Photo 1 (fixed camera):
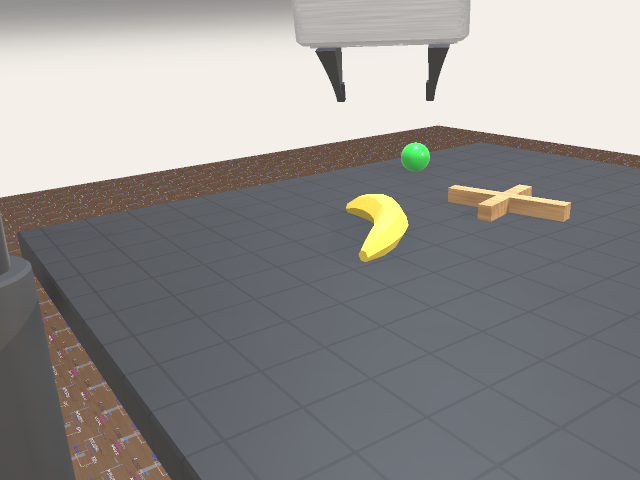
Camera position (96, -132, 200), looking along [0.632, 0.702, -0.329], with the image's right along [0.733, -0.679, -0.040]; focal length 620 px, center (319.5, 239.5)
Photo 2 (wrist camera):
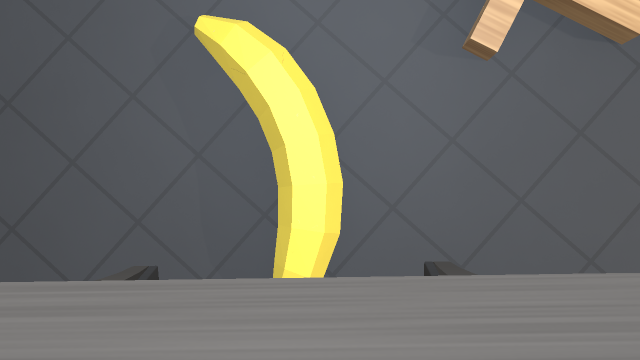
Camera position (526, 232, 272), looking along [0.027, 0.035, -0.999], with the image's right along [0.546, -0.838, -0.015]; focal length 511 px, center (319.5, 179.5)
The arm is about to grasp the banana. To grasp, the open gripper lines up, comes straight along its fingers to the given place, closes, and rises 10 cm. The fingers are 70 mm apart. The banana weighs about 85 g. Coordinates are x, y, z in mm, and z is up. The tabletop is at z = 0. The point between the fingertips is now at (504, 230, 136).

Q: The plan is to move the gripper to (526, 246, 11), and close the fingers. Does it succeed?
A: Yes

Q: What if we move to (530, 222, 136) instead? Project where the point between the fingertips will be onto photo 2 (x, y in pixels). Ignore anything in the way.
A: (367, 210)

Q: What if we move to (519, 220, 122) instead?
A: (349, 245)
